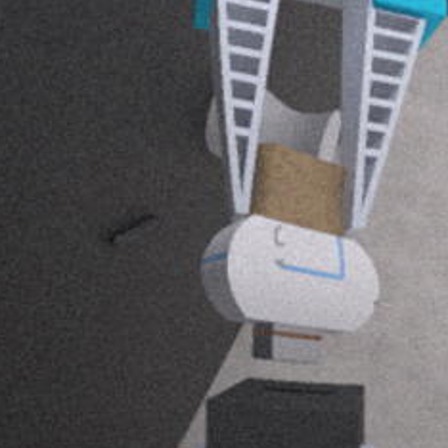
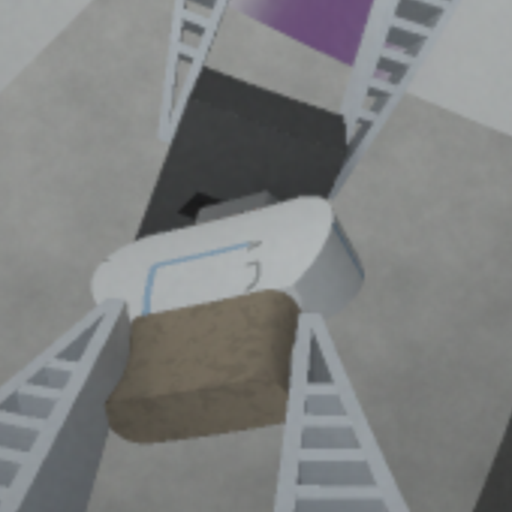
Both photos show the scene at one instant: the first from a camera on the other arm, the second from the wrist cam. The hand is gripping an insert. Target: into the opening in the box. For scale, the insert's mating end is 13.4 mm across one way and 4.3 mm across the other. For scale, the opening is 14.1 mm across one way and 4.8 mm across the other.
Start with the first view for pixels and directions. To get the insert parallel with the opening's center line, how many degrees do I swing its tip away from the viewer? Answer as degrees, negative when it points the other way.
10

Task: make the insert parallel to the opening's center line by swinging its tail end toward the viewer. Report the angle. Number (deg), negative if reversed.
10

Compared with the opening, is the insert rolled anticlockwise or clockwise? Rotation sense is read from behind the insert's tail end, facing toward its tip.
Anticlockwise

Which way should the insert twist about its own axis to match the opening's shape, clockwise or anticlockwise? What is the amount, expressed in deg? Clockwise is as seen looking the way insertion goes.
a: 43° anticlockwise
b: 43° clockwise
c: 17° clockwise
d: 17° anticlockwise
b

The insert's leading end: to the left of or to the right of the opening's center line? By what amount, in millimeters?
Left, 1.7 mm

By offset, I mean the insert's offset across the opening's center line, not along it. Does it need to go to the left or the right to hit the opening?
right

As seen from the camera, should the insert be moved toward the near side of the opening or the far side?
far

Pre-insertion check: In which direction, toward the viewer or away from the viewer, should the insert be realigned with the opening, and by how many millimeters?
Away from the viewer, 4.8 mm

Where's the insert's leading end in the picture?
(290, 361)

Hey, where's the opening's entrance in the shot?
(299, 391)

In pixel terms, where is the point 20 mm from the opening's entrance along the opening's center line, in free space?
(302, 288)

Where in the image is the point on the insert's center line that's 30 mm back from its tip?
(298, 206)

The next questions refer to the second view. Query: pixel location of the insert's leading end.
(240, 210)

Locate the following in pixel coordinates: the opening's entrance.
(227, 216)

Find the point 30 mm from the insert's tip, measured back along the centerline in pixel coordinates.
(208, 355)

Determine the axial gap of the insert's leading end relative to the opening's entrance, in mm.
6.3 mm

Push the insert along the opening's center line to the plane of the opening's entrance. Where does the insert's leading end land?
(244, 192)

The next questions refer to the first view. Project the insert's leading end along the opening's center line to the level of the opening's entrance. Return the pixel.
(290, 395)
